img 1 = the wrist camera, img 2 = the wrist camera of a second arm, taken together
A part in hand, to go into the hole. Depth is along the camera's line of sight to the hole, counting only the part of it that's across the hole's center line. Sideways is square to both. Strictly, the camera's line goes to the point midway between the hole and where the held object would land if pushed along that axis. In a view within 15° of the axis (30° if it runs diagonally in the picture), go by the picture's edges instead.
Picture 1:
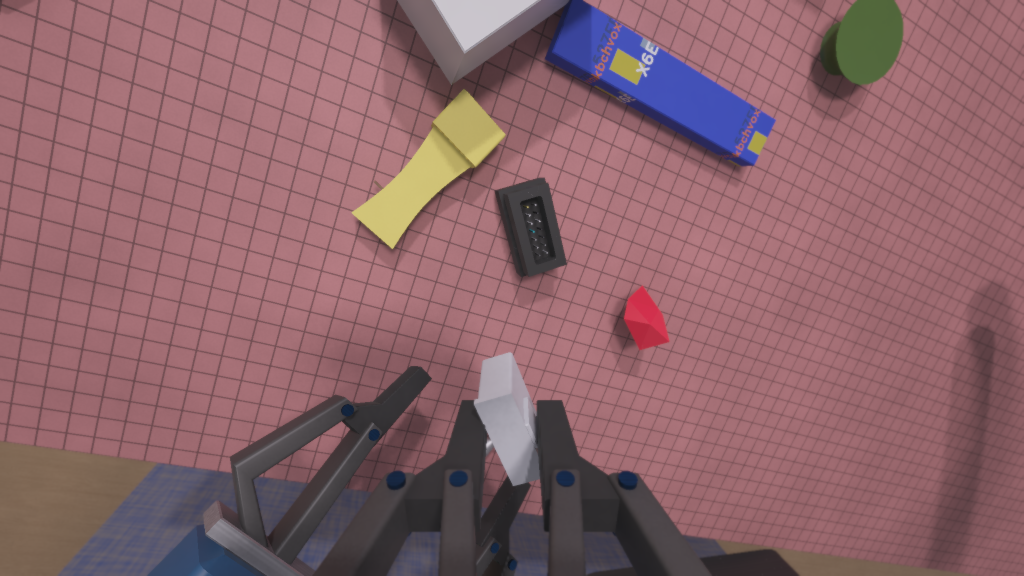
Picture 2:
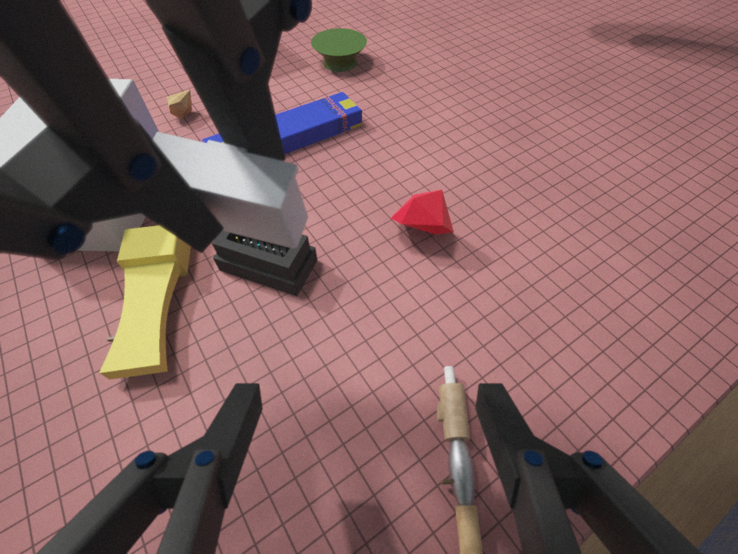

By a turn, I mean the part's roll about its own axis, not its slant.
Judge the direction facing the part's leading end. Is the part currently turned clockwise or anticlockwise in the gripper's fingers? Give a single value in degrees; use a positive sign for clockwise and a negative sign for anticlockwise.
+19.4
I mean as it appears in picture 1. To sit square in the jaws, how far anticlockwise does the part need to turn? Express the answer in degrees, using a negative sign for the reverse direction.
-19.4
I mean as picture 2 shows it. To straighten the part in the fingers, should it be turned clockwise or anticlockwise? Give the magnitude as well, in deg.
clockwise, 19.4°
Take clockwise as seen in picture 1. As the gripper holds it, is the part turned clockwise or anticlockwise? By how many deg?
anticlockwise, 19.4°
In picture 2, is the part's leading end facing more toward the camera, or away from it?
away
